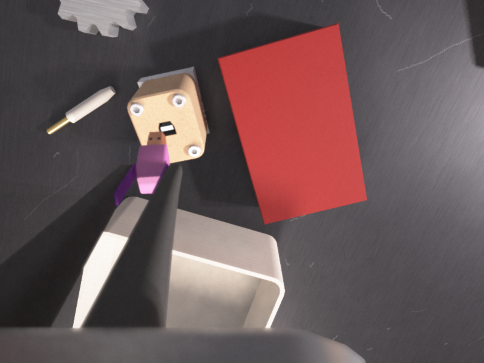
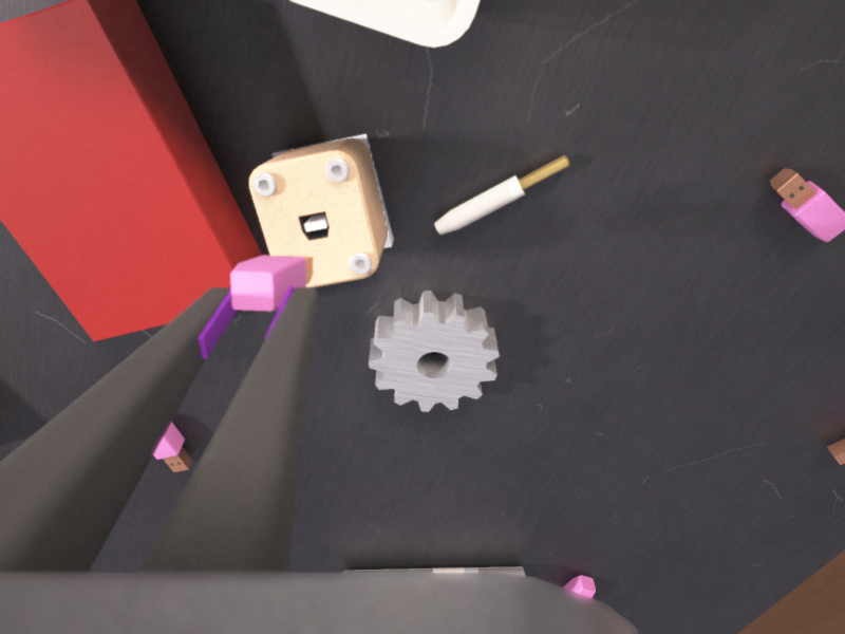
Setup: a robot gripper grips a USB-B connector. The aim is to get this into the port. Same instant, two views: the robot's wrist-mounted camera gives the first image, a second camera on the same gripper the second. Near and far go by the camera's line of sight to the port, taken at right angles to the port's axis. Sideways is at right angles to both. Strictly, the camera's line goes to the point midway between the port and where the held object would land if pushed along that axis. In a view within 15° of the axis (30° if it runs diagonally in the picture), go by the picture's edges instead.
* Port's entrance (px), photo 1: [166, 128]
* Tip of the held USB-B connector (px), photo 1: [157, 138]
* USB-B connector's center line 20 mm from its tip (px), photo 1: [153, 165]
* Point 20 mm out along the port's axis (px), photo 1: [160, 145]
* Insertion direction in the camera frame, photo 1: [-0.04, -0.53, 0.85]
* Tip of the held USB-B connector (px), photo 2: [299, 269]
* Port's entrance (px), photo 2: [315, 226]
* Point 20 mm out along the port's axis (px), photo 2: [300, 245]
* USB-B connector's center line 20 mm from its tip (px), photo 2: [272, 281]
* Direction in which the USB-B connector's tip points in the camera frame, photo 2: [0.12, -0.22, 0.97]
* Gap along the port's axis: 23.7 mm
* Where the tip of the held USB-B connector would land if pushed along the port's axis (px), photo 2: [316, 244]
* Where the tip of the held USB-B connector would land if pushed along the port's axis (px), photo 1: [165, 118]
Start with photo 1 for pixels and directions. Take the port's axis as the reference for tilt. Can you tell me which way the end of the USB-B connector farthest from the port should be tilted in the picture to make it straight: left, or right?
Left
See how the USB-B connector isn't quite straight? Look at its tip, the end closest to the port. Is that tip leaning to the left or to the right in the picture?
Left
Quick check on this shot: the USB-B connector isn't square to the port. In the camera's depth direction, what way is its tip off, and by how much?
Toward the camera, 7°
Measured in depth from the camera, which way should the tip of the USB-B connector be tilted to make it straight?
Away from the camera
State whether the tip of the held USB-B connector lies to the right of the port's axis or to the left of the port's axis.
Left
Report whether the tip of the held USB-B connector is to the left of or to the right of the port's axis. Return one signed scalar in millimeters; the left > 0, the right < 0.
2.7
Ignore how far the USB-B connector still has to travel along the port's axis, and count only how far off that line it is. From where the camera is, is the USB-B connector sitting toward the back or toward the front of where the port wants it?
front
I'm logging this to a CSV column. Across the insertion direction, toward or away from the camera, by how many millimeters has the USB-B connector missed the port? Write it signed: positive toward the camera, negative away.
5.0
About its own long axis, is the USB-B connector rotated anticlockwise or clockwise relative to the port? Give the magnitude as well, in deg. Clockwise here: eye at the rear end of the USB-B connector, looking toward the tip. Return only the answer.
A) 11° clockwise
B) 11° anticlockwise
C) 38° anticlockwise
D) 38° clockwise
A
